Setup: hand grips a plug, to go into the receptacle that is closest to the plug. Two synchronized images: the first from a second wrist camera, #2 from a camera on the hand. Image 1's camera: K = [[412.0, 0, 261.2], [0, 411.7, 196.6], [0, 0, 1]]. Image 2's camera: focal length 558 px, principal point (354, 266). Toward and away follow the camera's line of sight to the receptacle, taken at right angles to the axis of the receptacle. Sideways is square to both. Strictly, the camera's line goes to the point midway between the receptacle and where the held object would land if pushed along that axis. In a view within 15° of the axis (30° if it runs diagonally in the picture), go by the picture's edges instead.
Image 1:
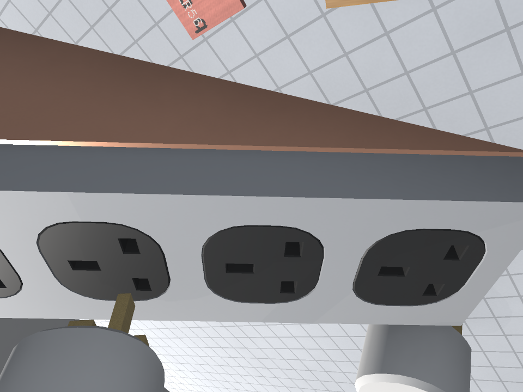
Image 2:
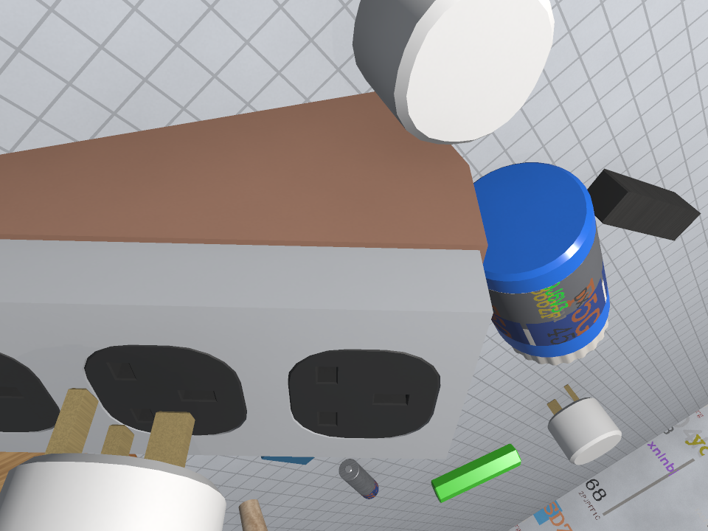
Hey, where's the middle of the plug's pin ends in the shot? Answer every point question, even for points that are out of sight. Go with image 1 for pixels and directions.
(106, 321)
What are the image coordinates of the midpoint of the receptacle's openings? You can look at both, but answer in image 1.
(107, 266)
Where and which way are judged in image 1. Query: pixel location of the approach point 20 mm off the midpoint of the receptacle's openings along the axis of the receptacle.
(89, 322)
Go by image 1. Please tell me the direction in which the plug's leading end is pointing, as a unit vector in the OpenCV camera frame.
[-0.04, -0.60, 0.80]
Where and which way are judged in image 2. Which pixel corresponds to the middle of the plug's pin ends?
(144, 413)
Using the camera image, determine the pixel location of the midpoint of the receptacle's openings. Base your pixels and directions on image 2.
(169, 395)
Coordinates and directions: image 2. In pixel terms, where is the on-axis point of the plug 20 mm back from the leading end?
(119, 504)
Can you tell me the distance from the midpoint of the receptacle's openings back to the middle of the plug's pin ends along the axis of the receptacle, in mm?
12.8 mm
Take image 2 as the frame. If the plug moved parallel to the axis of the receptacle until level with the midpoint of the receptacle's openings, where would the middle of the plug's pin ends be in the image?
(158, 366)
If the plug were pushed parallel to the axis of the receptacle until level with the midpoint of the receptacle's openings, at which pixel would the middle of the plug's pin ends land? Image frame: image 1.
(116, 288)
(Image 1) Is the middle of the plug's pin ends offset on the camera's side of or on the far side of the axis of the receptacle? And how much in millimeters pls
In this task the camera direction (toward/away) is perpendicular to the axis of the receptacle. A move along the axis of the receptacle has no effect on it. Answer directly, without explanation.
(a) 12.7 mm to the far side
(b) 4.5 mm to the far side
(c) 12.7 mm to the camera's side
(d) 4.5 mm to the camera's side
a
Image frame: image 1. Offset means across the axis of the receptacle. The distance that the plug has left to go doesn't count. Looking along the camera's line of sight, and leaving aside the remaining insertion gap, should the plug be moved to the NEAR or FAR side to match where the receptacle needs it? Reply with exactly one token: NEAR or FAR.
NEAR
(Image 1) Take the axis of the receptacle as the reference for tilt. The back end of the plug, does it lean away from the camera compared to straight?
No
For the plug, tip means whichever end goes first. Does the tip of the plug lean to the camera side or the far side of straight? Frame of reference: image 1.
It leans to the far side, by 9°.
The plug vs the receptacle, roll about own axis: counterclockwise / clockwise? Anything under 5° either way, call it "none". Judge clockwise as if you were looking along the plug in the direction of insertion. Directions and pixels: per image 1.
none
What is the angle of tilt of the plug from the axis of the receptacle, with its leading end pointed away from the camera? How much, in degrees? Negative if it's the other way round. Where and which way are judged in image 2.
-9
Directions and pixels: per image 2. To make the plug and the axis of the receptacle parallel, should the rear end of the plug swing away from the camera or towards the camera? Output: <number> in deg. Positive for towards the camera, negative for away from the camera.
9
